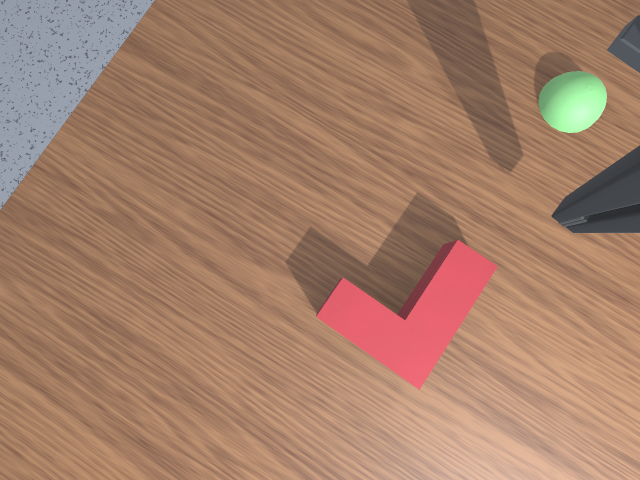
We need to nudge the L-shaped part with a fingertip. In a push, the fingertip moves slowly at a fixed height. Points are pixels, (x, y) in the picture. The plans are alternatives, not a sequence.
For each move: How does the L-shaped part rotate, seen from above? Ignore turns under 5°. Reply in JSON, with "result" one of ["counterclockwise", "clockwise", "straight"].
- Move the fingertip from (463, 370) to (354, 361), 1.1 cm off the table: {"result": "clockwise"}
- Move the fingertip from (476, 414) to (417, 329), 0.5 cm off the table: {"result": "straight"}
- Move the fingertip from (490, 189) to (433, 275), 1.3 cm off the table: {"result": "straight"}
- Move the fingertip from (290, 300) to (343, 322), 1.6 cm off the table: {"result": "counterclockwise"}
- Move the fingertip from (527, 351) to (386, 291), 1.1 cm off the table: {"result": "counterclockwise"}
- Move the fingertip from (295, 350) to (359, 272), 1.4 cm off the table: {"result": "clockwise"}
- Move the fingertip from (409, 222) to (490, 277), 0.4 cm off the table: {"result": "clockwise"}
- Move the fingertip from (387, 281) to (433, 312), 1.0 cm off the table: {"result": "clockwise"}
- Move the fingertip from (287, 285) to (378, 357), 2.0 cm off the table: {"result": "counterclockwise"}
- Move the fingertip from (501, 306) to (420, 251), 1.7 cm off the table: {"result": "counterclockwise"}
